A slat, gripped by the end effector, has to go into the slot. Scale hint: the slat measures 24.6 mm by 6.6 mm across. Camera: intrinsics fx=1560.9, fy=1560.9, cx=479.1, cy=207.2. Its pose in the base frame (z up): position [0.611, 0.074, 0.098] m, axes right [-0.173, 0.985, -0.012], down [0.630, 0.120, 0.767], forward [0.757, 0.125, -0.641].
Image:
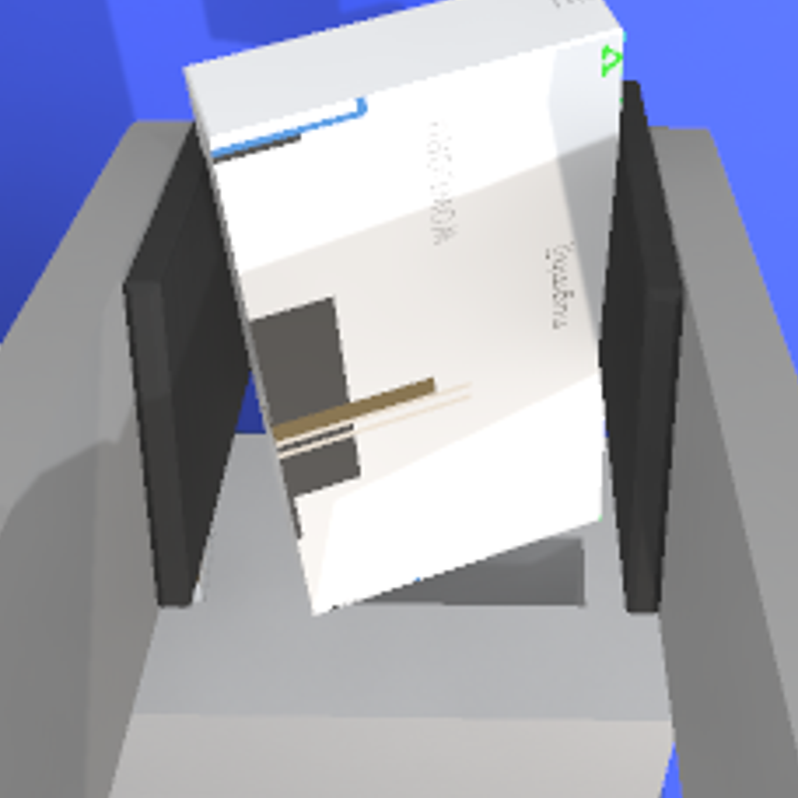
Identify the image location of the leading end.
(446, 534)

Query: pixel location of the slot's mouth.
(452, 569)

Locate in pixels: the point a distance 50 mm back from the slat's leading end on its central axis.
(408, 90)

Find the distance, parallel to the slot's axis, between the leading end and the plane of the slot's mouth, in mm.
19.6 mm

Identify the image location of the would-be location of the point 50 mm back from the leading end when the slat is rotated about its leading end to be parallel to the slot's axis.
(436, 119)

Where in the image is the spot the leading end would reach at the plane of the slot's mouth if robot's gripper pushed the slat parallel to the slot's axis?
(448, 636)

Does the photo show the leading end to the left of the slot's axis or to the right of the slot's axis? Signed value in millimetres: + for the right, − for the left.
-0.4

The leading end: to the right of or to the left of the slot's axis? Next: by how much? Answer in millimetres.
Left, 0.4 mm

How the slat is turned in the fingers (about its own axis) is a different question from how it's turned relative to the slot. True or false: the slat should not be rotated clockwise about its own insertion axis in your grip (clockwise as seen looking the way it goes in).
False

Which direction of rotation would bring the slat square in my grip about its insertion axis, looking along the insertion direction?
Clockwise

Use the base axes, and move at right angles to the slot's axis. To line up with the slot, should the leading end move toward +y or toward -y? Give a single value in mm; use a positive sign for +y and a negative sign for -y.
0.1

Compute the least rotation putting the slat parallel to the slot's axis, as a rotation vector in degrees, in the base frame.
[0, 3, -2]

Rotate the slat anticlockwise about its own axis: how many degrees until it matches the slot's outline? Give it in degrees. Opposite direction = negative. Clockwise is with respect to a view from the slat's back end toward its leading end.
-21

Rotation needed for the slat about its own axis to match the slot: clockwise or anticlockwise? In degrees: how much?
Clockwise, 21°

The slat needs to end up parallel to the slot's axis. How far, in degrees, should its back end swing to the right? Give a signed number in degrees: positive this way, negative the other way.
2

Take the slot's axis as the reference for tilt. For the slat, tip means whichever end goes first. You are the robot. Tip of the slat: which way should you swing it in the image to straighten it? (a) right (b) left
b

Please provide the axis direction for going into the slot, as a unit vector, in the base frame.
[0.99, 0.17, 0.00]

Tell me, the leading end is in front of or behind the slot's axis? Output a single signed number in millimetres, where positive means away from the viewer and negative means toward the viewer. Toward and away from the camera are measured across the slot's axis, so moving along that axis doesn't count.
-6.7

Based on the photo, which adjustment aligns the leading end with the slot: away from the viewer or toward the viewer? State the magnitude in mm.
Away, 6.7 mm

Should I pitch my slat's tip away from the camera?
Yes.

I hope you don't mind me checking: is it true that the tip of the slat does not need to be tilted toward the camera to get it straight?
Yes
